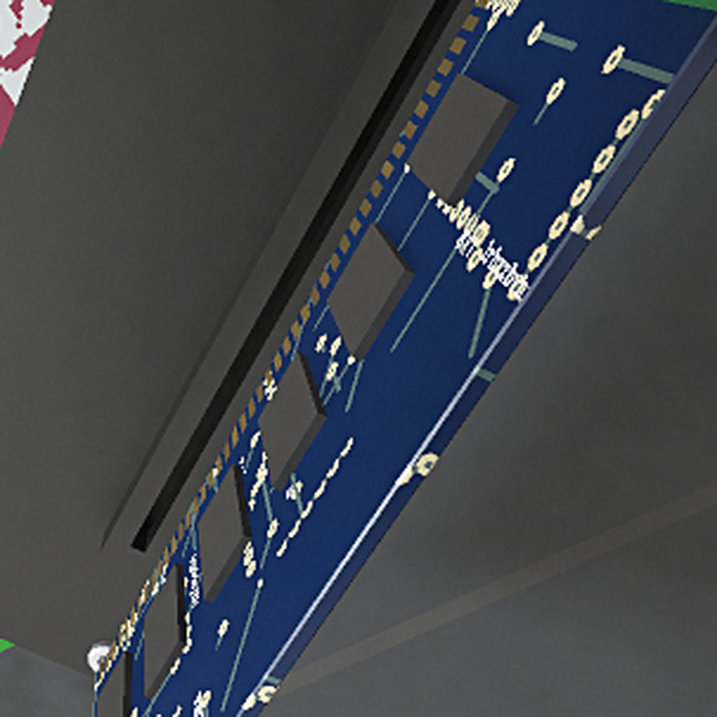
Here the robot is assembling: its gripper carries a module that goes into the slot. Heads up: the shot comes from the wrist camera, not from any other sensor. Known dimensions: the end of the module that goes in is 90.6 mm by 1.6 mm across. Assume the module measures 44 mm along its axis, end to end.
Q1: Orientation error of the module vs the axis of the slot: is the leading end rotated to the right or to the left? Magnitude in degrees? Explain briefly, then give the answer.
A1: Leading end at (261, 392)
30 mm back along its center line: (292, 526)
If it were straight, that would be at (263, 526)
The difference has a component of 28.9 px to the right
At about 11.34 px/mm, that's 28.9 / 11.34 = 2.5 mm
Its rear end leans asin(2.5 / 30) = 5° that way, so its leading end points to the left
So: Left, 5 degrees
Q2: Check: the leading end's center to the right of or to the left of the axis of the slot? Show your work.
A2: Leading end at (261, 392), slot at (299, 264)
Gap along the axis ≈ 14.4 mm
Pushed straight in, it lands at (261, 346)
Its miss has a component of 42.8 px to the left
Scale that way ≈ 8.33 px/mm
Offset = 42.8 / 8.33 = 5.1 mm
So: Left
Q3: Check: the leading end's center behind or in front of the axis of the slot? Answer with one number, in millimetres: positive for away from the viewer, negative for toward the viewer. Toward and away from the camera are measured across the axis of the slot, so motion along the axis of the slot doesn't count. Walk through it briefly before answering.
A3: Leading end at (261, 392), slot at (299, 264)
Gap along the axis ≈ 14.4 mm
Pushed straight in, it lands at (261, 346)
Its miss has a component of 78.4 px away from the viewer
Scale that way ≈ 7.94 px/mm
Offset = 78.4 / 7.94 = 9.9 mm
So: 9.9
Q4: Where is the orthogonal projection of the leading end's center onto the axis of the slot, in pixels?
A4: (303, 303)
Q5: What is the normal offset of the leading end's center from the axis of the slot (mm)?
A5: 11.1 mm
